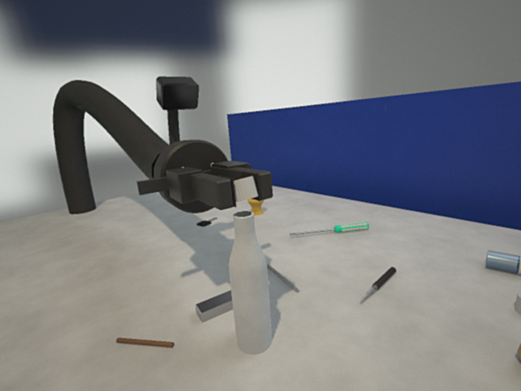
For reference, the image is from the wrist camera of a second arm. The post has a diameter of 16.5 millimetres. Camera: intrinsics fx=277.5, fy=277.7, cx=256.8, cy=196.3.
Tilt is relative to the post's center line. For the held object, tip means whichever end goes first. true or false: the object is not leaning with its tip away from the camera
true
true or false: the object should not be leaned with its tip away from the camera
false
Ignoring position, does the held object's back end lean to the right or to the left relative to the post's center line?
left
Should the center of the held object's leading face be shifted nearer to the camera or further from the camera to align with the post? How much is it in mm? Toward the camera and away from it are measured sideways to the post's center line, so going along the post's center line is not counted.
Can't tell exactly from this view: probably between 16.0 mm nearer and 5.0 mm nearer. A closer look or another angle would help.
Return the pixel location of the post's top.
[243, 214]
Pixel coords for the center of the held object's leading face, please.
[245, 199]
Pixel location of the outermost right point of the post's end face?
[253, 213]
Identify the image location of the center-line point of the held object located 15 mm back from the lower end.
[240, 181]
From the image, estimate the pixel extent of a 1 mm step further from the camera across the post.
0.4
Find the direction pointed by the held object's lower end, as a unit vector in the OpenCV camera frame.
[0.26, 0.96, 0.05]
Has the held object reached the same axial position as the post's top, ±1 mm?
no
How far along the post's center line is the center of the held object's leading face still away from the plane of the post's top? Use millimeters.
10.1 mm
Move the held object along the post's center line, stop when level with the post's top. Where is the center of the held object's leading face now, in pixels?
[246, 211]
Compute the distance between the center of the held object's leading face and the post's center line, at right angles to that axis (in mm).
7.4 mm
